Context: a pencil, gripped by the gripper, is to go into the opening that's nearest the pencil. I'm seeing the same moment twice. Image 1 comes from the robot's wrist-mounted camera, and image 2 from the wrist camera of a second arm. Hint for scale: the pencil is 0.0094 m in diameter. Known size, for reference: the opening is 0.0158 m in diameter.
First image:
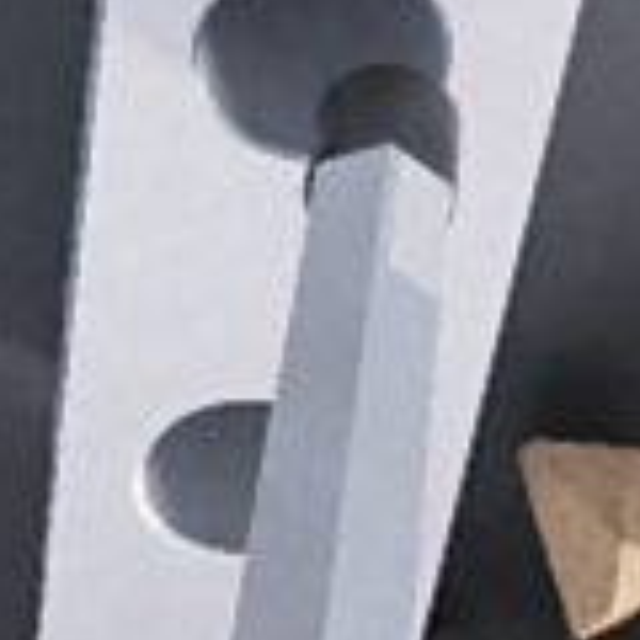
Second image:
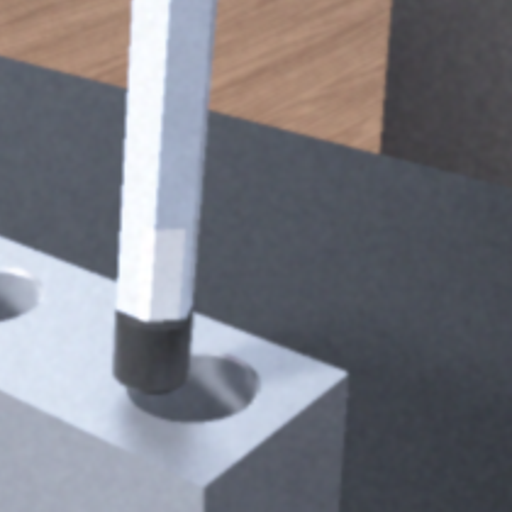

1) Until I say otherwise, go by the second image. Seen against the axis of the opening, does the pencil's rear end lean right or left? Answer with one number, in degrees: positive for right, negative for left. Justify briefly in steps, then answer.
Leading end at (150, 381)
30 mm back along its center line: (166, 136)
If it were straight, that would be at (139, 146)
The difference has a component of 27.0 px right
At about 9.22 px/mm, that's 27.0 / 9.22 = 2.9 mm
Its rear end leans asin(2.9 / 30) = 6° that way, so its leading end points left
=> 6
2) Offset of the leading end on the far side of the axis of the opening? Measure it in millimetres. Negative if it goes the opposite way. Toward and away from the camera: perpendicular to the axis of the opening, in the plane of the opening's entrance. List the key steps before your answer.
The second image: leading end at (150, 381), opening at (194, 384)
The first image: leading end at (389, 117), opening at (321, 56)
Let g be the gap along the axis, d the offset away from the second image's camera, and s the offset to the right in the second image
s ≈ -5.4 mm
In the second image it looks 0.5 mm out along the axis: 0.84 g + 0.55 d + 0.01 s = 0.5
In the first image it looks 3.9 mm across the axis (right is positive): -0.89 d - 0.46 s = 3.9
Solving: g = 1.7 mm, d = -1.6 mm
=> -1.6
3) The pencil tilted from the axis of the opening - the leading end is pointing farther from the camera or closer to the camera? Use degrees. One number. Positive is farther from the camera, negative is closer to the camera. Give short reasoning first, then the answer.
If it were straight, the pencil would be seen about 57° from end-on
It's seen about 64° from end-on
Its rear end leans 64 - 57 = 7° farther from the camera, so its leading end points closer to the camera
=> -7
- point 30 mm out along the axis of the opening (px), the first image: (353, 368)
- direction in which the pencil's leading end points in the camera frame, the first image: [0.16, -0.54, 0.82]
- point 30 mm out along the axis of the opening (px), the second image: (189, 155)
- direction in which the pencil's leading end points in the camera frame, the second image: [-0.10, 0.88, 0.46]
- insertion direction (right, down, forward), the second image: [-0.01, 0.82, 0.57]
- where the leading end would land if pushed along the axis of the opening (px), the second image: (150, 392)
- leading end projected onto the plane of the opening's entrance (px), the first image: (387, 102)
